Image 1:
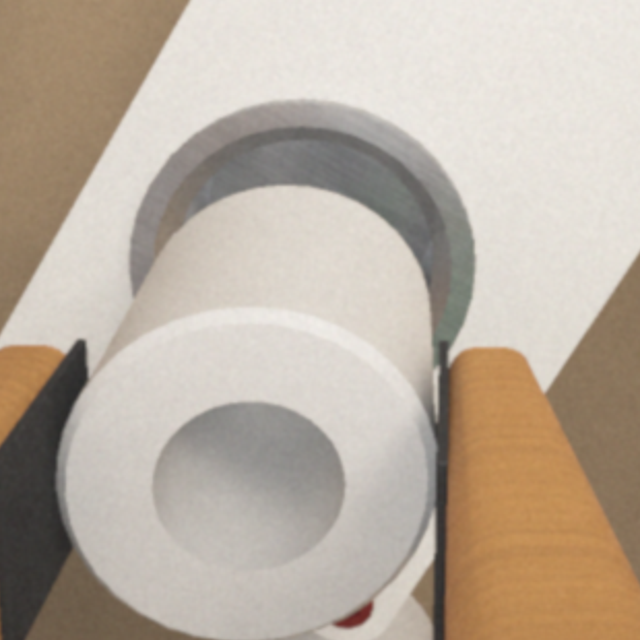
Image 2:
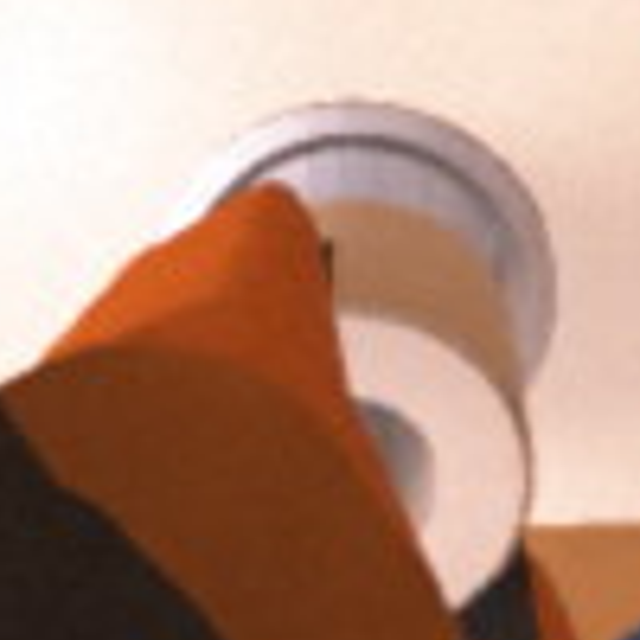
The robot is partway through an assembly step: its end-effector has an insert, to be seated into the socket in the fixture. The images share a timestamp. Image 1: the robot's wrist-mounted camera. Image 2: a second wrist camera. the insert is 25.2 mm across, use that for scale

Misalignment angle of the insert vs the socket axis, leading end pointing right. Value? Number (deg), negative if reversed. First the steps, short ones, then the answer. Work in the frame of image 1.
Leading end at [287, 320]
20 mm back along its center line: [259, 446]
If it were straight, that would be at [246, 446]
The difference has a component of 12.0 px right
At about 14.23 px/mm, that's 12.0 / 14.23 = 0.8 mm
Its rear end leans asin(0.8 / 20) = 2° that way, so its leading end points left
=> -2
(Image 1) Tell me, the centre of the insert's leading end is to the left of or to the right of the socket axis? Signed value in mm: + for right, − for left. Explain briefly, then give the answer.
Leading end at [287, 320], socket at [303, 269]
Gap along the axis ≈ 11.3 mm
Pushed straight in, it lands at [304, 269]
Its miss has a component of 1.0 px right
Scale that way ≈ 10.22 px/mm
Offset = 1.0 / 10.22 = 0.1 mm
=> 0.1
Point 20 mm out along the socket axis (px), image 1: [271, 367]
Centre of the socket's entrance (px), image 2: [353, 301]
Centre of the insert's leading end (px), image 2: [353, 352]
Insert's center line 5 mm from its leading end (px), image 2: [351, 376]
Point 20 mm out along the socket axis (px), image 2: [353, 399]
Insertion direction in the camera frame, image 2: [0.03, -0.16, 0.99]
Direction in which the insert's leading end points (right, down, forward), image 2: [0.06, -0.12, 0.99]
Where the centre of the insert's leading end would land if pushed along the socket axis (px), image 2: [353, 300]
